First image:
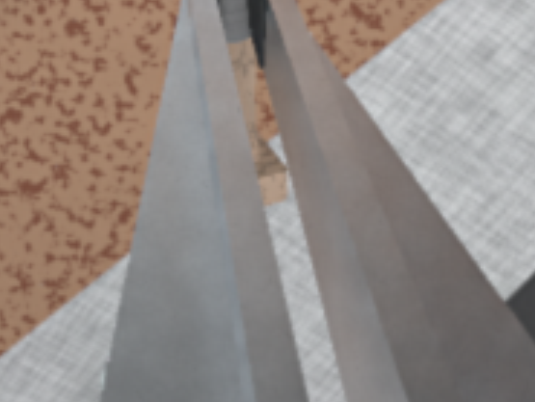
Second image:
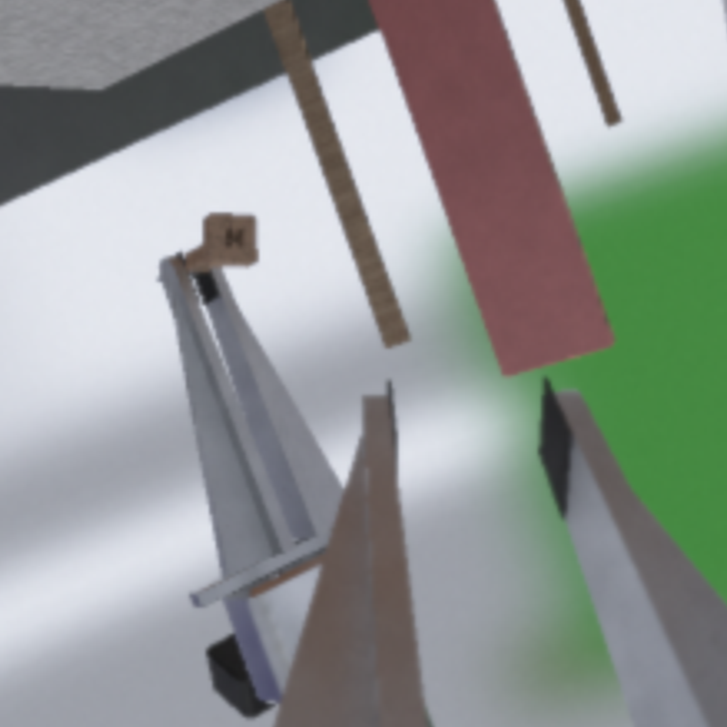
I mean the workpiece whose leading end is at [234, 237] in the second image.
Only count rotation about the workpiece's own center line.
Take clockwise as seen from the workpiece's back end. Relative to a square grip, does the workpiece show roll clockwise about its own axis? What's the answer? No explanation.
no

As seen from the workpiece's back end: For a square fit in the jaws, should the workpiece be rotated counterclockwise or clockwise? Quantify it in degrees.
clockwise, 18 deg
